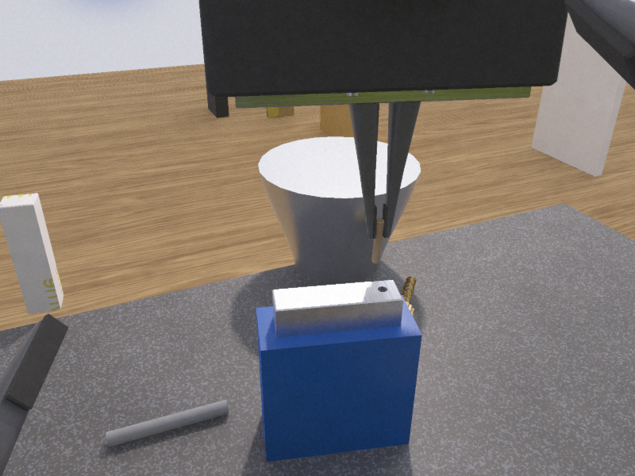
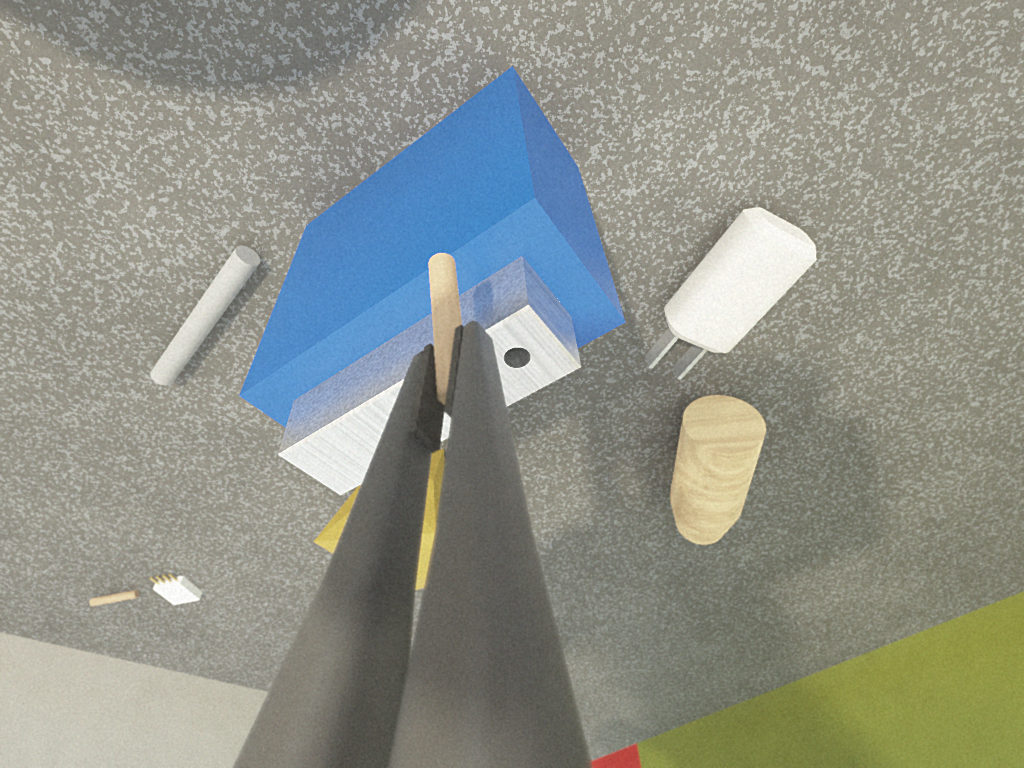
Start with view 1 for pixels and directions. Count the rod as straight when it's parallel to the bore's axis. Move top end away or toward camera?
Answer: away
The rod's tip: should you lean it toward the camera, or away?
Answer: toward
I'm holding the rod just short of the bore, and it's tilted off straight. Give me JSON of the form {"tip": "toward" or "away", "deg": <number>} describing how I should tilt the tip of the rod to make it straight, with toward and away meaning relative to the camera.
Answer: {"tip": "toward", "deg": 8}
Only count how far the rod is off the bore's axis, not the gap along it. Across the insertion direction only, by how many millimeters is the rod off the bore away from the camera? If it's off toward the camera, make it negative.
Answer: +23.0 mm
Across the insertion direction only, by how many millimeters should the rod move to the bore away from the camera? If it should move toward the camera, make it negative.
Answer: -23.0 mm
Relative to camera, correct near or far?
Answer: Near
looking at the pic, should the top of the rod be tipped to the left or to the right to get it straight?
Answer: left
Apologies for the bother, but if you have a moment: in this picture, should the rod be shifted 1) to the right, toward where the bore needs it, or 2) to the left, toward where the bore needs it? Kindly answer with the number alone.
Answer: 1
